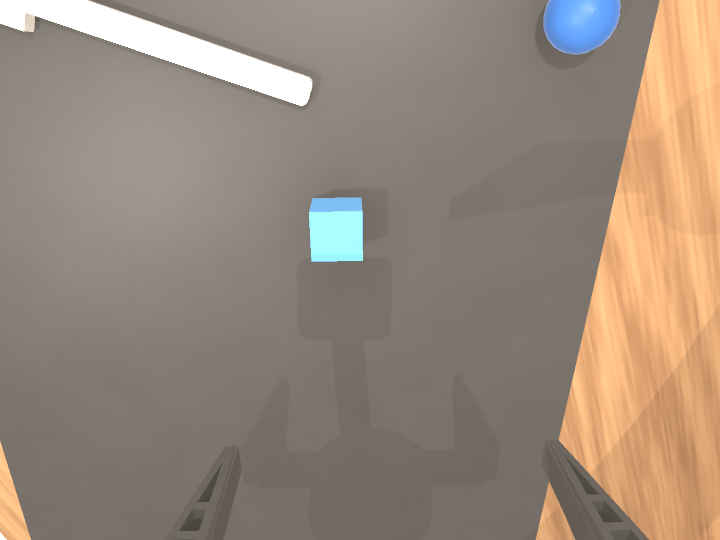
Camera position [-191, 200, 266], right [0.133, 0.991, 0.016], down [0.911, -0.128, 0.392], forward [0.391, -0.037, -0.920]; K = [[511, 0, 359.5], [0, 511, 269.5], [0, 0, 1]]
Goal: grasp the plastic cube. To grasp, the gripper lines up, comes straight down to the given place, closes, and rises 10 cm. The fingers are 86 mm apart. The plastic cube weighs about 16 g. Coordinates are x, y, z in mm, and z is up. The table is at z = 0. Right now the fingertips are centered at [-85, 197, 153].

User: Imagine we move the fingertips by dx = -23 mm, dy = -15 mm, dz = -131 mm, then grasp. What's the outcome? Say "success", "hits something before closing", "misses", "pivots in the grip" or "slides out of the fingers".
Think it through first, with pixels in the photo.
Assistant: Open fingertips: [253, 235] and [424, 233]
Their height above the table: 22 mm
Way in: clear.
The fingers overlap it by 4 mm from their tips.
Width at the pads: 25 mm
Once gripped, the pads press on it head-on.
Weight: about 16 g
Center of mass: [337, 228], 0 mm horizontally from the middle of where it's gripped
The pads can hold that.
Answer: success

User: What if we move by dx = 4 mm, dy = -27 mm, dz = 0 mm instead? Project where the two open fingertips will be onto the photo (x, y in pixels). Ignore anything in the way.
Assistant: [152, 480] and [450, 474]

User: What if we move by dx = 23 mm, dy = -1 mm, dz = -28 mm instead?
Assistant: [269, 449] and [514, 445]

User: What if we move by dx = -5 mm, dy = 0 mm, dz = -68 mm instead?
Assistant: [271, 325] and [485, 321]
